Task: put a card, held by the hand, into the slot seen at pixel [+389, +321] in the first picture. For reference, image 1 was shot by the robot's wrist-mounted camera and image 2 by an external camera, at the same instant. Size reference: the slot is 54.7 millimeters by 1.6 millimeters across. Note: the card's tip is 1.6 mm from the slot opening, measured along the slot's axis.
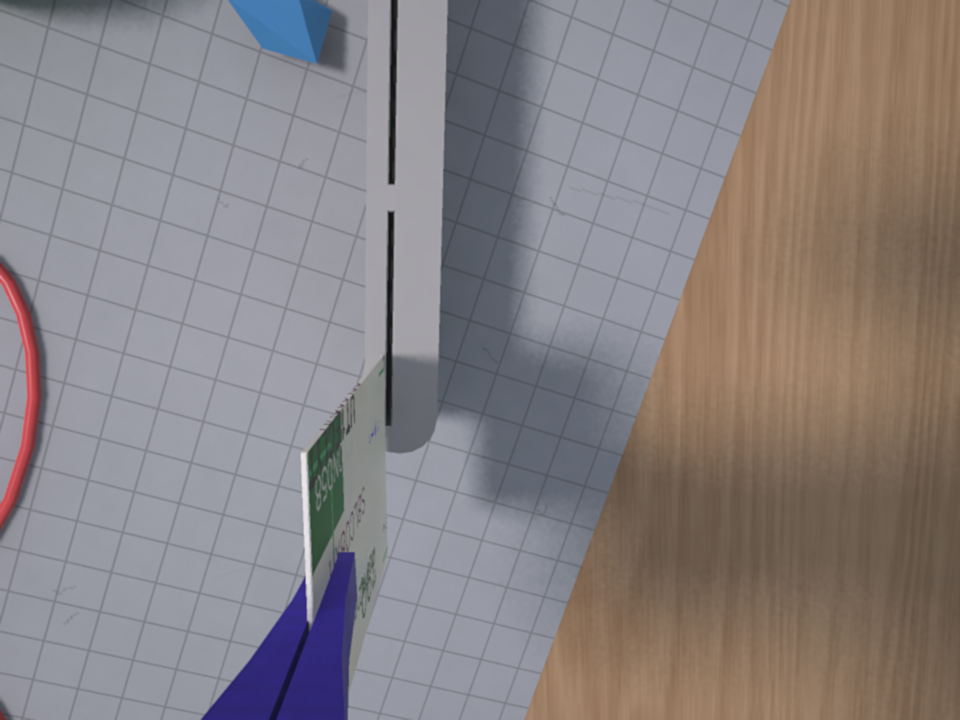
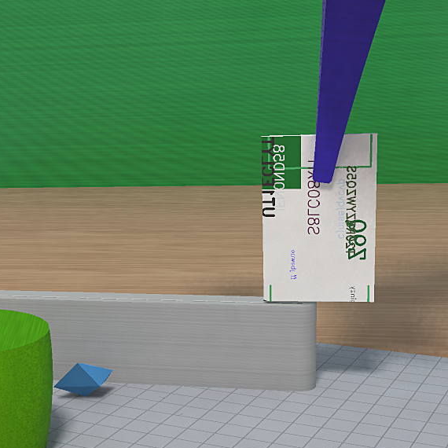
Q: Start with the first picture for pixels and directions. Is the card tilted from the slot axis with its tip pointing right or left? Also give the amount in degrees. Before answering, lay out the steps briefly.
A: Tip at x=383, y=458
50 mm back along its center line: x=351, y=534
If it were straight, that would be at x=387, y=535
The difference has a component of 35.8 px left
At about 5.21 px/mm, that's 35.8 / 5.21 = 6.9 mm
Its tail end leans asin(6.9 / 50) = 8° that way, so its tip points right
Final answer: right, 8°
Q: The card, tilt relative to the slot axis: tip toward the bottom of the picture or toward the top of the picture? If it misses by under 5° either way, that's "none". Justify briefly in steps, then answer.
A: Tip at x=383, y=458
50 mm back along its center line: x=351, y=534
If it were straight, that would be at x=387, y=535
The difference has a component of 2.6 px toward the top of the picture
At about 4.86 px/mm, that's 2.6 / 4.86 = 0.5 mm
Its tail end leans asin(0.5 / 50) = 1° that way, so its tip points toward the bottom of the picture
Final answer: none
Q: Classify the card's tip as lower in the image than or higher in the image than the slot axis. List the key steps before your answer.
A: Tip at x=383, y=458, slot at x=389, y=321
Gap along the axis ≈ 1.6 mm
Pushed straight in, it lands at x=383, y=456
Its miss has a component of 134.8 px toward the bottom of the picture
Scale that way ≈ 3.8 px/mm
Offset = 134.8 / 3.8 = 35.5 mm
Final answer: lower
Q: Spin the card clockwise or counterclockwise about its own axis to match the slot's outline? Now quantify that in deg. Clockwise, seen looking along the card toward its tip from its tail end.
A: clockwise, 2°
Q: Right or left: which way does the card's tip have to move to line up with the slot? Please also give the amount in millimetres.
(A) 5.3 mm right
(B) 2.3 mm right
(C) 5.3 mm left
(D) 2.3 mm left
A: B
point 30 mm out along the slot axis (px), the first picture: x=392, y=338
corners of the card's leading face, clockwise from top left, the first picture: x=379, y=360, x=383, y=360, x=387, y=551, x=384, y=551
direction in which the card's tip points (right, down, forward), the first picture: [0.00, -0.17, 0.99]
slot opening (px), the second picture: x=247, y=302
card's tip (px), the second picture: x=318, y=301
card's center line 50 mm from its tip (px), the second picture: x=318, y=206
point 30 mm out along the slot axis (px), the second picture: x=247, y=244
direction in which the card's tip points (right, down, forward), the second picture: [0.07, 0.95, 0.31]
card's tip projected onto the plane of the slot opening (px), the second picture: x=318, y=304
